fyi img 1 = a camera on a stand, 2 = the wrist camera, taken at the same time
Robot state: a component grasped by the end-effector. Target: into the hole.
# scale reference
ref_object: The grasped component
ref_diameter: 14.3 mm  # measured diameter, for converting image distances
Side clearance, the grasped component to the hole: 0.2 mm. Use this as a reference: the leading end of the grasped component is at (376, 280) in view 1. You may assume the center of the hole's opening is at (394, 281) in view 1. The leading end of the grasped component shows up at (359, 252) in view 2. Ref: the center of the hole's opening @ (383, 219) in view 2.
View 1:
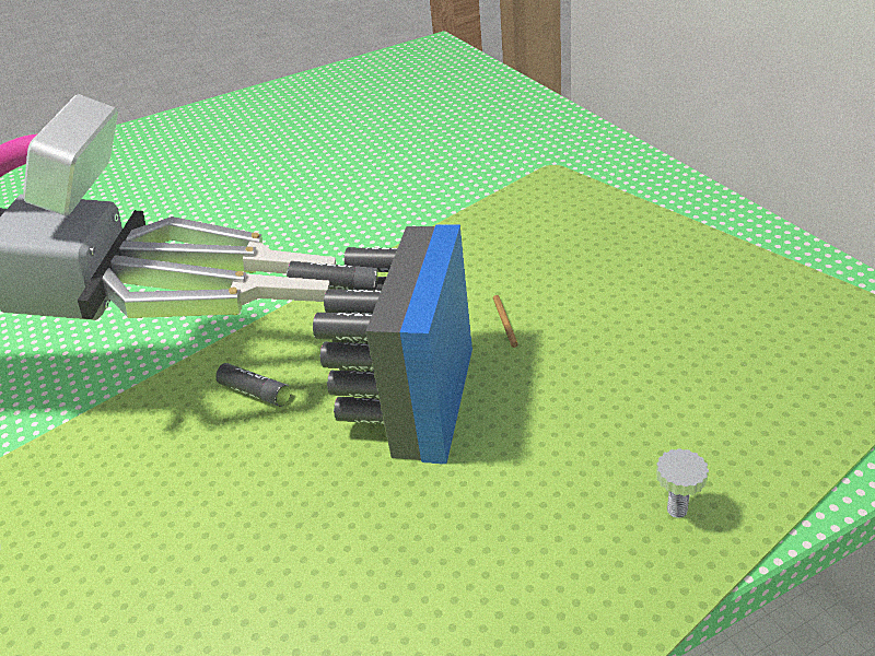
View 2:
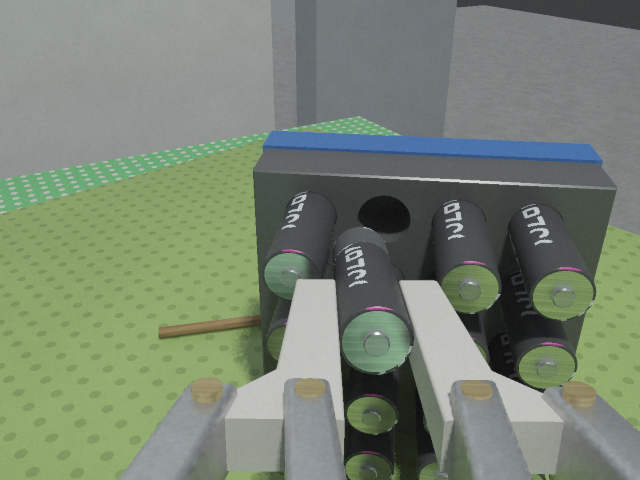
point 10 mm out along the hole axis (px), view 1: (377, 280)
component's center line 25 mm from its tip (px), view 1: (333, 276)
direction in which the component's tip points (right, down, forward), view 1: [1.00, 0.08, -0.01]
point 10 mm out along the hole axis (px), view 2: (382, 236)
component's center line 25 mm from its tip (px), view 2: (366, 289)
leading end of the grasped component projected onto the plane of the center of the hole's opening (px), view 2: (362, 231)
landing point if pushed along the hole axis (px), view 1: (397, 280)
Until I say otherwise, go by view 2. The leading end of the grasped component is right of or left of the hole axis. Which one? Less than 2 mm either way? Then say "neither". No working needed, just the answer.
left
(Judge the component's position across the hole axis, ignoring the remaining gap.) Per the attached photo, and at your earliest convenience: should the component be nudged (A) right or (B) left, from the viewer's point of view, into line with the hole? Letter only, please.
A
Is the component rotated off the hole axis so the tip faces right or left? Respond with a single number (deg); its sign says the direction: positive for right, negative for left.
-7
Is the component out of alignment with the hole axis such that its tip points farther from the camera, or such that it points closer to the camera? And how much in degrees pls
10° farther
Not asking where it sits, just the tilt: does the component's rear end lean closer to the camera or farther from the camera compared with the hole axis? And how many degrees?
10° closer
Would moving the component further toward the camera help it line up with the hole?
Yes
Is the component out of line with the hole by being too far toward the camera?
No
